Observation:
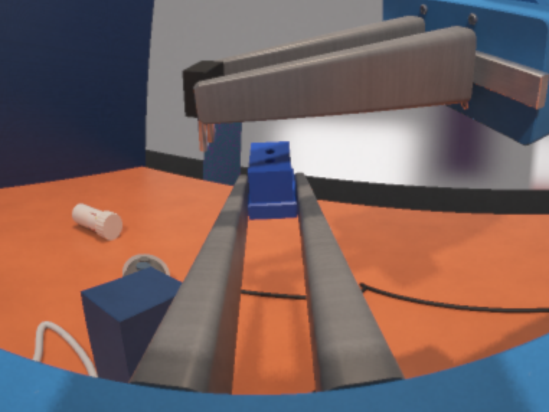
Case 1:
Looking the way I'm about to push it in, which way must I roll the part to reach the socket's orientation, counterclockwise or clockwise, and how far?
Counterclockwise, 12°.

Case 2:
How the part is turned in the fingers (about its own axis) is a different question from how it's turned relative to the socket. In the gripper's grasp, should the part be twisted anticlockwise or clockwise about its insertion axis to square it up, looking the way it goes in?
Anticlockwise

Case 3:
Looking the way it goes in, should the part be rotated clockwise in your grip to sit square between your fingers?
No

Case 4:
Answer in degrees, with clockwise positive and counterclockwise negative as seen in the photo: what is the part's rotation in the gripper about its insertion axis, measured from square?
+29°

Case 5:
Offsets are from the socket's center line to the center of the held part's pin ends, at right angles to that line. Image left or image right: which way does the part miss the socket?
Image left

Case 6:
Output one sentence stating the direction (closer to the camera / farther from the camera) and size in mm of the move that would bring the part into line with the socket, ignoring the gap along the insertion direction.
Move it 11 mm farther from the camera.

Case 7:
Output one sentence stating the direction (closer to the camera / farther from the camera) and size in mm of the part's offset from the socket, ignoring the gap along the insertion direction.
The part is 11 mm closer to the camera.

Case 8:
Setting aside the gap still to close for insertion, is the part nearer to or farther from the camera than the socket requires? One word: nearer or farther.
nearer

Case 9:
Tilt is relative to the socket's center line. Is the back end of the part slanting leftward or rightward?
It slants rightward.
